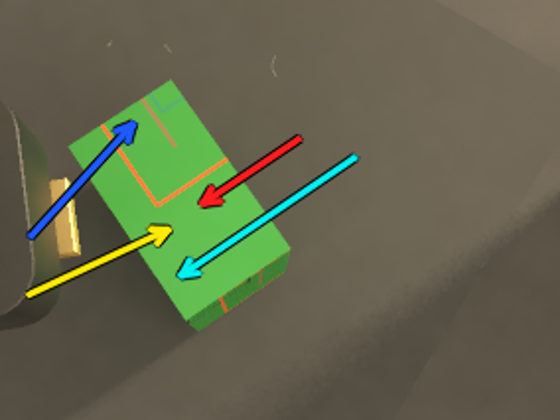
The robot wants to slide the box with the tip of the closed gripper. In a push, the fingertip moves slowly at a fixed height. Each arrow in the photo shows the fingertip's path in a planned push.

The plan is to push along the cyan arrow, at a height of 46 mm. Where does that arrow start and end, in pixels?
From (354, 157) to (181, 275)

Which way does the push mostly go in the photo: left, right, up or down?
left

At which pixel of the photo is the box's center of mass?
(185, 214)

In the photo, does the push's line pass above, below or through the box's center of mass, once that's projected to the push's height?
Below it

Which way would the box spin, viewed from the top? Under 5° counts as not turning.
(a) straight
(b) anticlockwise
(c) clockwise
c
